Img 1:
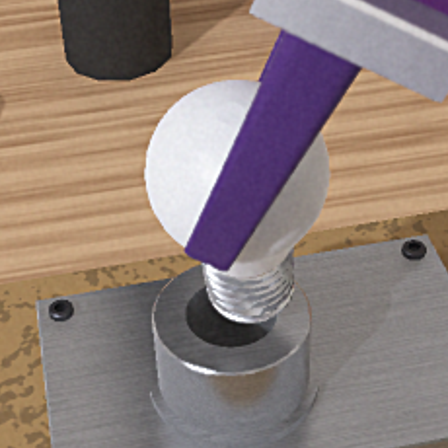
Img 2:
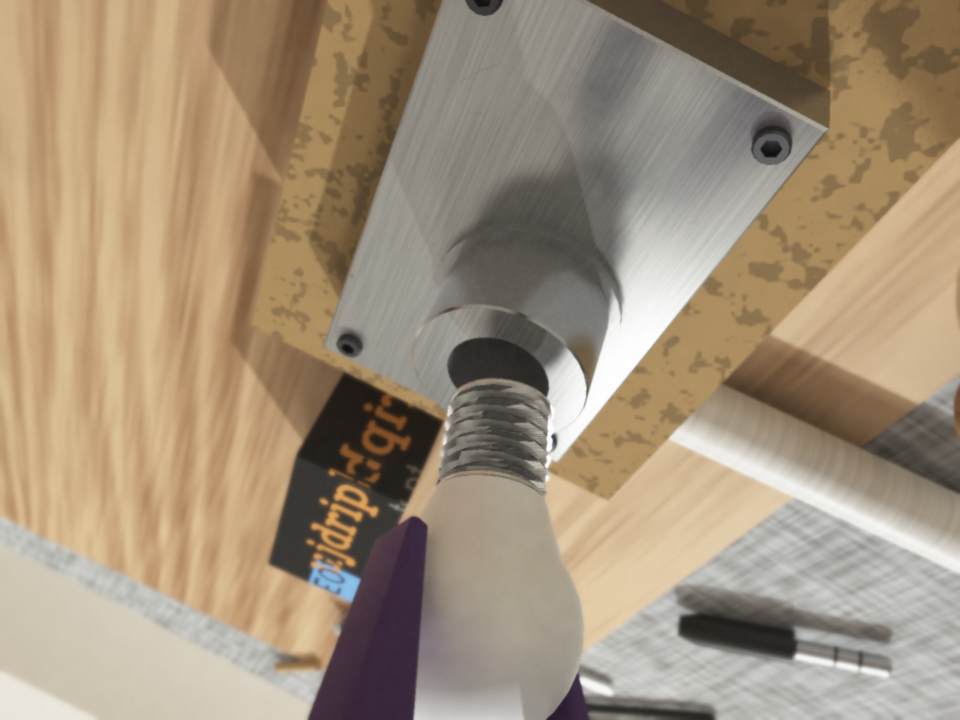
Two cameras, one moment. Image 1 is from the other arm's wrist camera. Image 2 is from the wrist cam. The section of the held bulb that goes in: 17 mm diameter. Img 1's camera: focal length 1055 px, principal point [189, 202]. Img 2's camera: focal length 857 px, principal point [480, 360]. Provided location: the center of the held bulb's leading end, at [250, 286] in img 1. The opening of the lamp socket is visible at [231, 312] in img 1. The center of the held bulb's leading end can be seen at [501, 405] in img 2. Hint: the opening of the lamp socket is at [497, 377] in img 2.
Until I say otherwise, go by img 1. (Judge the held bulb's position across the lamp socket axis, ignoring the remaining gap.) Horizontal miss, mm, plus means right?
3.9 mm
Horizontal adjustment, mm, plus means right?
-3.9 mm
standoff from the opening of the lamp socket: 0.0082 m
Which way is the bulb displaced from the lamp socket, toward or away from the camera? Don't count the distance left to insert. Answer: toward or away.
toward
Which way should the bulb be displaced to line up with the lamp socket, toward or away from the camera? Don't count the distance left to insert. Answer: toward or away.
away
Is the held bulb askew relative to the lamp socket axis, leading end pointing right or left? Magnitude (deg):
right, 3 degrees
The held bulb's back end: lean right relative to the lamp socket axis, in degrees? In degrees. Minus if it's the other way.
-3
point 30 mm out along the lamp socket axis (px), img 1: [227, 195]
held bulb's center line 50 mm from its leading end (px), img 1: [230, 115]
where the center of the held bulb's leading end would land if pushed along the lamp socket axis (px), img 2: [515, 370]
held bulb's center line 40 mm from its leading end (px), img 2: [470, 658]
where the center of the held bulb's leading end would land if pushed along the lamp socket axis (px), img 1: [251, 316]
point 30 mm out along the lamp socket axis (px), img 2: [440, 519]
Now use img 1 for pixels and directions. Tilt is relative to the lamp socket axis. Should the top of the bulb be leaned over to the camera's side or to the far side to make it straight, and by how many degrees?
To the far side, 14 degrees.
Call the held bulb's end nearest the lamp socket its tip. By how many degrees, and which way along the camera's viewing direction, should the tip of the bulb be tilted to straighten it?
14° toward the camera
